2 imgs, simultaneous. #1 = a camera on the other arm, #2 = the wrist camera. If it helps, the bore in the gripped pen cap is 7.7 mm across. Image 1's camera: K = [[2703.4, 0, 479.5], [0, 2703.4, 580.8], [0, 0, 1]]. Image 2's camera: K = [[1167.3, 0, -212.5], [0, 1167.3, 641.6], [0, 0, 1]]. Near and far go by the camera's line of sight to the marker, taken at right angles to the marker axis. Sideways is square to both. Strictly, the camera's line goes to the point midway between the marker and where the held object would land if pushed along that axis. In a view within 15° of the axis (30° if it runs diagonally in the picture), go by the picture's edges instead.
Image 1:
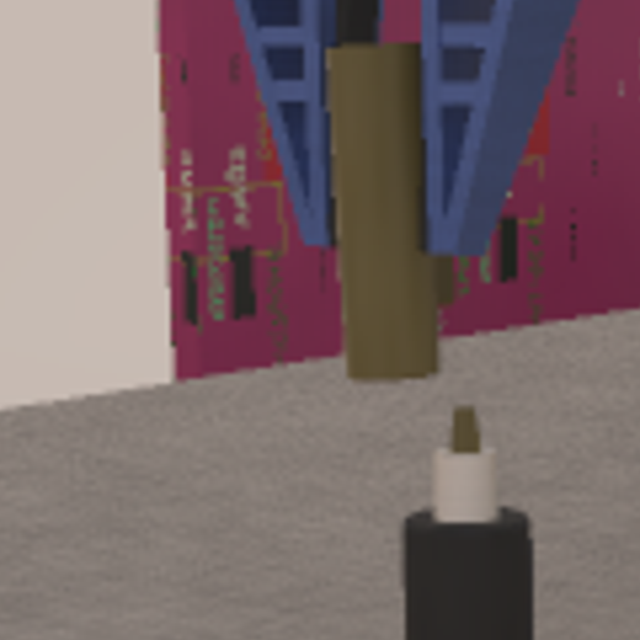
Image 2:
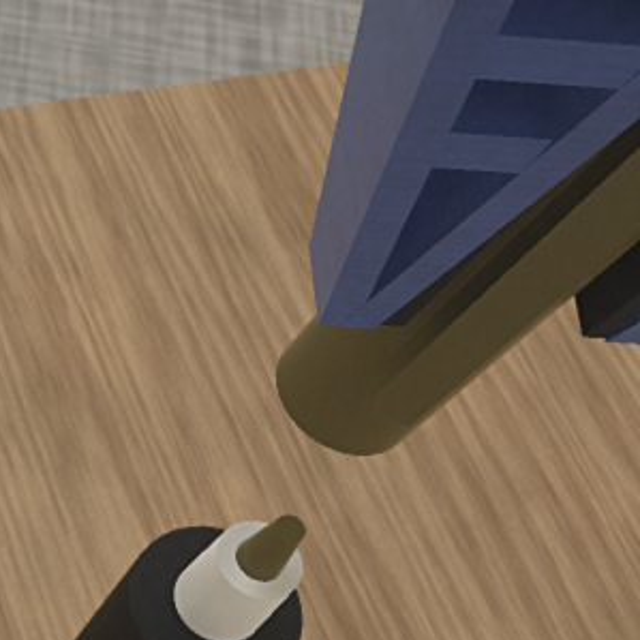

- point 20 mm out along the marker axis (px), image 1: [460, 218]
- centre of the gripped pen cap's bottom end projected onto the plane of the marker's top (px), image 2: [313, 427]
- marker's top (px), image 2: [290, 528]
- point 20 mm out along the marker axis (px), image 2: [466, 349]
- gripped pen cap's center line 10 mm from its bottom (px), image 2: [436, 302]
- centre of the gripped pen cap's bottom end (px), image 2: [342, 394]
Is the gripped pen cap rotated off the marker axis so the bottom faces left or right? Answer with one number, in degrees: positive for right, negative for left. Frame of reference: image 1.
2
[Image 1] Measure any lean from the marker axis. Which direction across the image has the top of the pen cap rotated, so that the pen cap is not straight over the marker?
Left
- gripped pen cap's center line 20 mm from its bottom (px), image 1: [381, 183]
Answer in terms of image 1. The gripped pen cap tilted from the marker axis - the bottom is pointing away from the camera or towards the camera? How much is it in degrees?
3° towards
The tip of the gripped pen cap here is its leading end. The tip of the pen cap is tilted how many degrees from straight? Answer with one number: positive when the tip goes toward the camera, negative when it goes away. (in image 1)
+3°
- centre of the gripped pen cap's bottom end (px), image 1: [393, 376]
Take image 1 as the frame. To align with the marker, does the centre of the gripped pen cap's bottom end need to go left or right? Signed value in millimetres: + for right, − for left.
7.5
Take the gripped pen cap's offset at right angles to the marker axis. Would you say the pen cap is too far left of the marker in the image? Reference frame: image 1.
Yes
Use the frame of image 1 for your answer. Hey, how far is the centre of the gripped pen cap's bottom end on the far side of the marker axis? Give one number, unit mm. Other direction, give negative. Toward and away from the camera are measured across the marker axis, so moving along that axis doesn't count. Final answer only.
-4.7
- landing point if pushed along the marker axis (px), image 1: [394, 414]
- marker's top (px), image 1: [464, 406]
